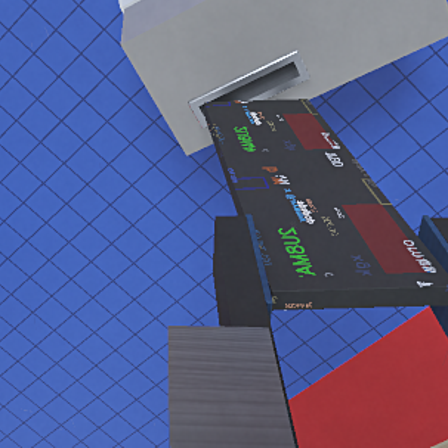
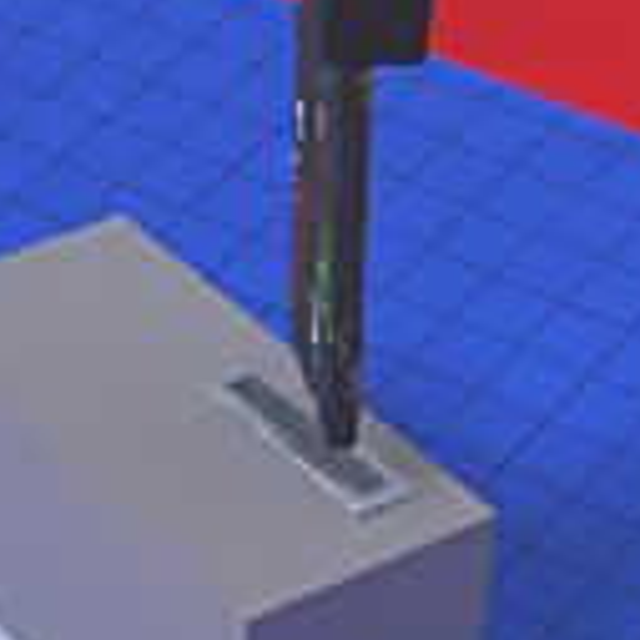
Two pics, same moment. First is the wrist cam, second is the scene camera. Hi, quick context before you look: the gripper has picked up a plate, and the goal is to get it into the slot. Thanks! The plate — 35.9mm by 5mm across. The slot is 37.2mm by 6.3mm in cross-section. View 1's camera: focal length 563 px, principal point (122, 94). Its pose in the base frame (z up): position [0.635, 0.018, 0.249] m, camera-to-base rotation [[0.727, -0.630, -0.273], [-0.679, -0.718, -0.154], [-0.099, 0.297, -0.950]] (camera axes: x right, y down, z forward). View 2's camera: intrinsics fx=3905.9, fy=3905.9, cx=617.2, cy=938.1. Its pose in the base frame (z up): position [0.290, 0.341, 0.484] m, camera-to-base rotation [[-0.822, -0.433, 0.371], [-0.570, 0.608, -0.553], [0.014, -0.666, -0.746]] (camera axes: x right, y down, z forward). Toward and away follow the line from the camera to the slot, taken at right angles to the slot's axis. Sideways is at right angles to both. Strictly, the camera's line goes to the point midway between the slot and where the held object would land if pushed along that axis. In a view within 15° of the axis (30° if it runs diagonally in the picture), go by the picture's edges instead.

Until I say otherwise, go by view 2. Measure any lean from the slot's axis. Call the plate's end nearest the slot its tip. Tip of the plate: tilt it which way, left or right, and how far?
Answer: 2° to the left
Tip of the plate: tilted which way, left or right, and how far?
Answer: 2° to the right
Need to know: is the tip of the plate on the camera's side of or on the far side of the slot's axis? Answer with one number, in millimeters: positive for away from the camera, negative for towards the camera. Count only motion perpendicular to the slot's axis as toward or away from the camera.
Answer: 2
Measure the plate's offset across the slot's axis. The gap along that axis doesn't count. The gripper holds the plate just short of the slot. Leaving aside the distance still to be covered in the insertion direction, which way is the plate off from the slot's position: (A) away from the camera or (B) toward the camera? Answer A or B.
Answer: A
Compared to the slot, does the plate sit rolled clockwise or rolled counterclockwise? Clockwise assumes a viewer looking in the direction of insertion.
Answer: clockwise
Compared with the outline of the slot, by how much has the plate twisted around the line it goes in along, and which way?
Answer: Clockwise, 28°.
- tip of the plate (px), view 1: (255, 106)
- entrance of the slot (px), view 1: (248, 91)
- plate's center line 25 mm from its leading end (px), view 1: (273, 139)
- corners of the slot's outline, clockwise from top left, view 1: (198, 106), (293, 61), (300, 75), (206, 120)
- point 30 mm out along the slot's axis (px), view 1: (265, 130)
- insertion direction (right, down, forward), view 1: [0.03, -0.41, 0.91]
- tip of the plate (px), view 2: (321, 387)
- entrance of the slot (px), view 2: (307, 433)
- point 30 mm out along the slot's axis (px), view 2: (318, 283)
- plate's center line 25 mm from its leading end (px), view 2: (326, 258)
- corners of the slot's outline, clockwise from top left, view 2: (224, 384), (253, 372), (391, 484), (361, 496)
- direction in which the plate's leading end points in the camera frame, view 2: [-0.08, 0.75, 0.66]
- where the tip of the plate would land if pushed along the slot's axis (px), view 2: (318, 429)
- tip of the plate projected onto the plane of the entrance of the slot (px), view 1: (251, 96)
